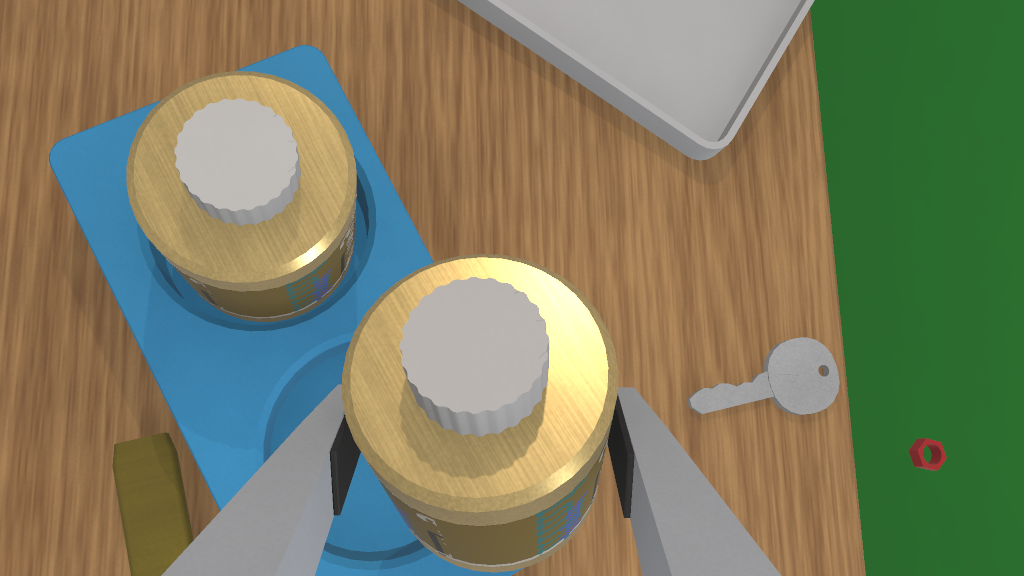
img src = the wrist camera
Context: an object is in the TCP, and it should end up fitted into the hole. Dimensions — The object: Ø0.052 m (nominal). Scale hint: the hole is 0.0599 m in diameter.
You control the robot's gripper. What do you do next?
Tilt the object's rear end 12° right and 17° down in the image, pivoting on its leading end. Move the object 28.9 mm left and 5.1 mm up in the image. Then guide it straight in.
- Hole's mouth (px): (377, 446)
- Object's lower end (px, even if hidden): (495, 466)
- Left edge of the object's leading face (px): (400, 472)
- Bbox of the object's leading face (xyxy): [401, 378, 590, 564]
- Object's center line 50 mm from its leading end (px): (483, 395)
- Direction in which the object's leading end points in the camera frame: [0.03, 0.47, 0.88]
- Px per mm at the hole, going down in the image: 3.8
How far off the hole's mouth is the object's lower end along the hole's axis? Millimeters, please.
Hard to tell when looking along the axis: about 0 to 24 mm. A look from the side would help.
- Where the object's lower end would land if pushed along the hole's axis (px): (482, 465)
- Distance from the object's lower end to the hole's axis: 29.3 mm
